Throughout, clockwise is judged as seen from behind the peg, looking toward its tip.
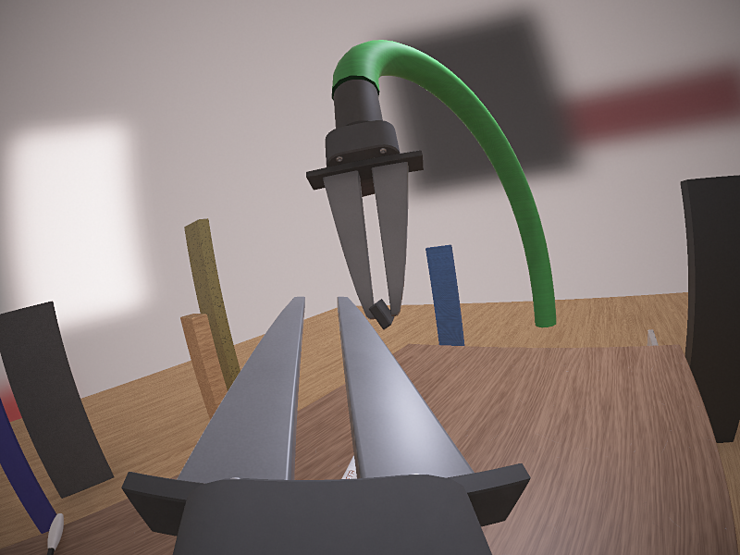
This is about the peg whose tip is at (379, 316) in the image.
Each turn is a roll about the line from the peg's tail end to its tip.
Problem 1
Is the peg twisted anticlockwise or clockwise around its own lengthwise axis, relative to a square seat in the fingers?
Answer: clockwise

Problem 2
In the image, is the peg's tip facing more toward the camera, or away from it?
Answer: toward

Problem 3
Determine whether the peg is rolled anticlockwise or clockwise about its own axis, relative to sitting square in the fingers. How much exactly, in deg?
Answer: 27 degrees clockwise
